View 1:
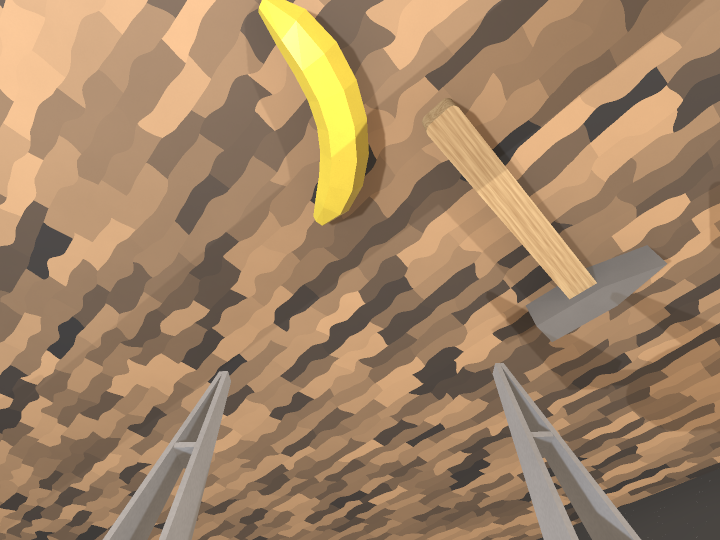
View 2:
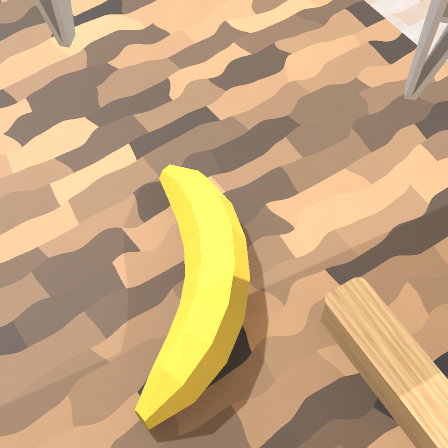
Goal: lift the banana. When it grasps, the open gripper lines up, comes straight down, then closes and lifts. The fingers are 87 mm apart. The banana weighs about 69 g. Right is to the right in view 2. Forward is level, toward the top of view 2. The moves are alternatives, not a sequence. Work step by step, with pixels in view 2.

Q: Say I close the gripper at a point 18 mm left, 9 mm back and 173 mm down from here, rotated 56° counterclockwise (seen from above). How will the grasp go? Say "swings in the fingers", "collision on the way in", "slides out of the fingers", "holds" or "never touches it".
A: Open fingertips: [108, 427] and [246, 299]
Their height above the table: 12 mm
Way in: a finger hits the banana at [243, 289].
Answer: collision on the way in

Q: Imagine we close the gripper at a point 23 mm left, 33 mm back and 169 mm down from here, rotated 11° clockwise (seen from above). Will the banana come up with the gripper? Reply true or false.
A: Open fingertips: [77, 371] and [262, 445]
Their height above the table: 16 mm
Way in: clear.
The fingers overlap it by 1 mm from their tips.
They only catch its edge, so the first finger pushes it aside.
Answer: false
